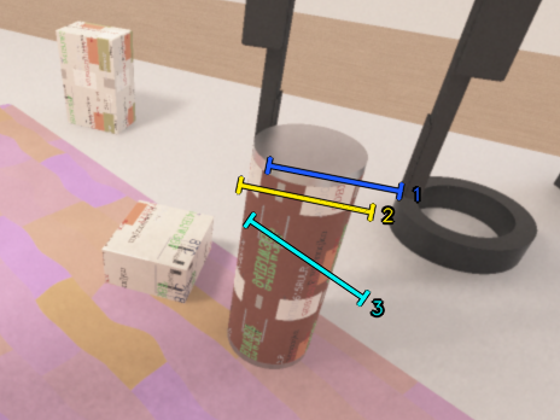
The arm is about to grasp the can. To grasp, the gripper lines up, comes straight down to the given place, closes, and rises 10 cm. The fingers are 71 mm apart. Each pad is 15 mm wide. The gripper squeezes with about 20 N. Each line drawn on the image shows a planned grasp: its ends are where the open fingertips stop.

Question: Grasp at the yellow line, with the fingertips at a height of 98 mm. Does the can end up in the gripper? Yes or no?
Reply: Yes
